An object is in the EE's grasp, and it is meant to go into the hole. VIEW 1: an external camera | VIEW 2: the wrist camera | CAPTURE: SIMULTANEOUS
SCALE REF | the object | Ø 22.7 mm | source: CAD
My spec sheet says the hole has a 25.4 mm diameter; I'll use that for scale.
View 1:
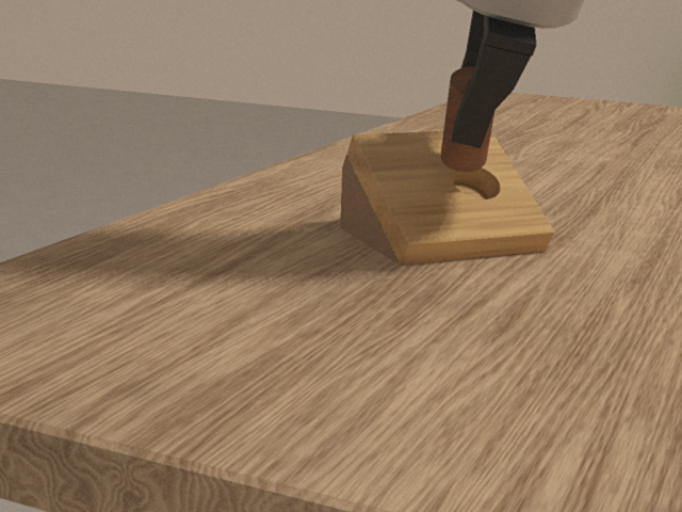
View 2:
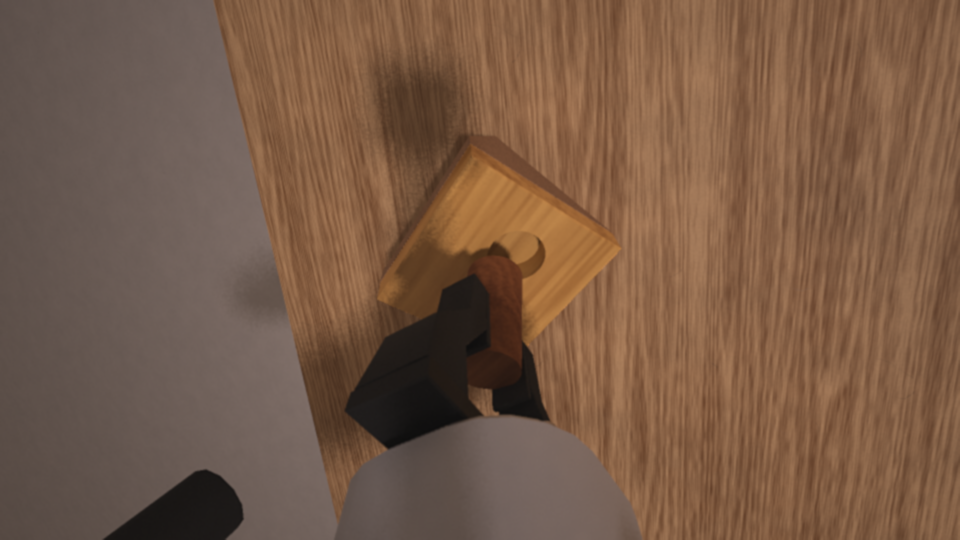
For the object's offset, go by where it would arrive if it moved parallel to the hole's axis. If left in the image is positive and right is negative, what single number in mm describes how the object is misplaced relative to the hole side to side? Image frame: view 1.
+10.4 mm
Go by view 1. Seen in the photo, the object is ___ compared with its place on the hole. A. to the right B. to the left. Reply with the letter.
B
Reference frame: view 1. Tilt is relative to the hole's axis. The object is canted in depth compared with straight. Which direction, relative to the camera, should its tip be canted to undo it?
Toward the camera
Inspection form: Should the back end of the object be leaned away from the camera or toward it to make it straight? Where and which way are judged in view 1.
The back end should be leaned 5° away from the camera.
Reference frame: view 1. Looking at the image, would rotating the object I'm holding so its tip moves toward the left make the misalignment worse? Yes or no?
No
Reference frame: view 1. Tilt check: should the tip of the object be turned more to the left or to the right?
left
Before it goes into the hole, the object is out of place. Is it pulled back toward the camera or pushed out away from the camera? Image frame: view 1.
Pushed out
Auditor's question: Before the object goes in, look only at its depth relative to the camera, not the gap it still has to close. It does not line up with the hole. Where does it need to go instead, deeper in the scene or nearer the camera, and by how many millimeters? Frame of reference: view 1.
Nearer the camera, 1.0 mm
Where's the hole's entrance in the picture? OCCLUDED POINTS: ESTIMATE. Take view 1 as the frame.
(476,181)
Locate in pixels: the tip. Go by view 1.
(463,156)
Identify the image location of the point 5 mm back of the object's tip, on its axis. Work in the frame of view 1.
(464,148)
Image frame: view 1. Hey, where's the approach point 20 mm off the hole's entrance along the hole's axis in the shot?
(488,151)
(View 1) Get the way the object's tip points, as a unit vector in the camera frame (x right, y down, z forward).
[-0.03, 0.69, 0.72]
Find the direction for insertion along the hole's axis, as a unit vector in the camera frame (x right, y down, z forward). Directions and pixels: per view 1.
[-0.22, 0.69, 0.69]
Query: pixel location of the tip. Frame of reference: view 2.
(494,276)
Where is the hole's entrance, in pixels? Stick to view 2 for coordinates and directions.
(516,256)
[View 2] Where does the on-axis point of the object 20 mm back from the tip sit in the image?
(492,312)
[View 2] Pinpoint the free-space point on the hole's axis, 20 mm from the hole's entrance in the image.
(522,284)
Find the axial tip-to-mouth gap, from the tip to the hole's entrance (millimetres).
10.8
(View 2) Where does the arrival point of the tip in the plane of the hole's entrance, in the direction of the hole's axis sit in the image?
(492,261)
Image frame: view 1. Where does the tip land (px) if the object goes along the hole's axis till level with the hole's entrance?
(457,173)
